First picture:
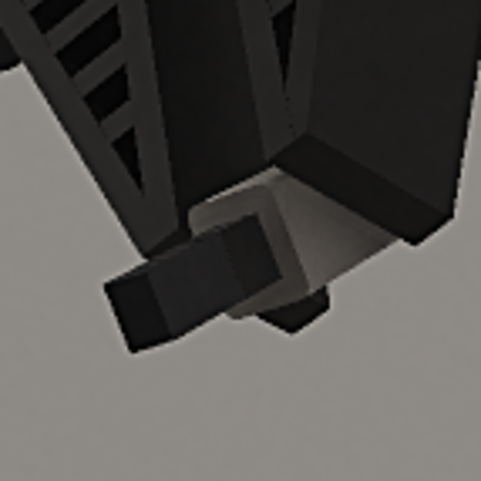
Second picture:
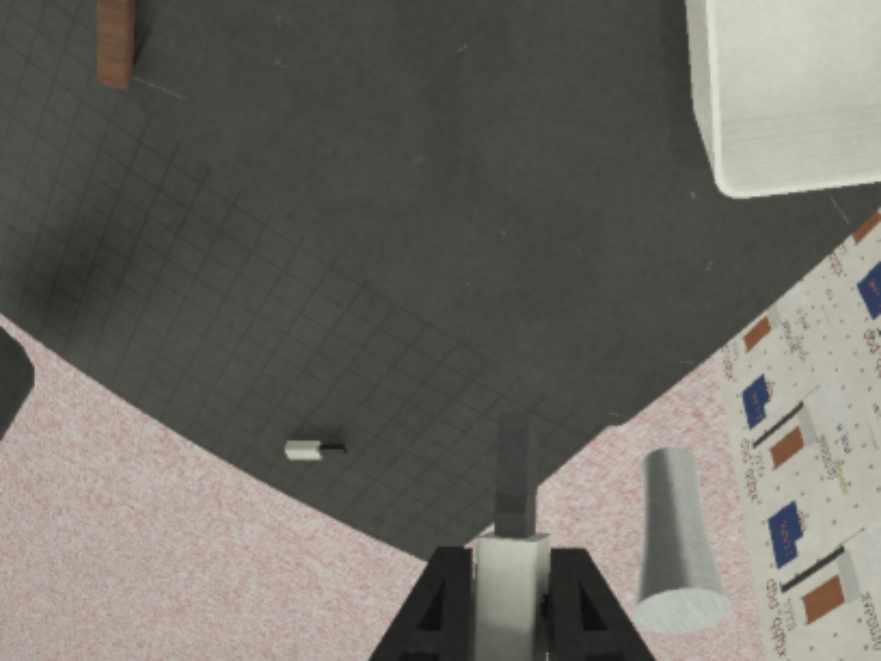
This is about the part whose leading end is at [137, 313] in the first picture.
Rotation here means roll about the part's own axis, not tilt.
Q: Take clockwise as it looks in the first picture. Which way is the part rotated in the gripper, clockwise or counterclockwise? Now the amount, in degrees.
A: clockwise, 16°
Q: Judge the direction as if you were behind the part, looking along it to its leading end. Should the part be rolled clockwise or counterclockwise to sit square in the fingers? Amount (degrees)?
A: clockwise, 16°
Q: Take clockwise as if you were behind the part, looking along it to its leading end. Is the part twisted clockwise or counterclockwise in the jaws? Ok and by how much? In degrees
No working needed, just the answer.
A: counterclockwise, 16°
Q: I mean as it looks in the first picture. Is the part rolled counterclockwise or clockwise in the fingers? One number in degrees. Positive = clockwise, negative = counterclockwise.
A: 16
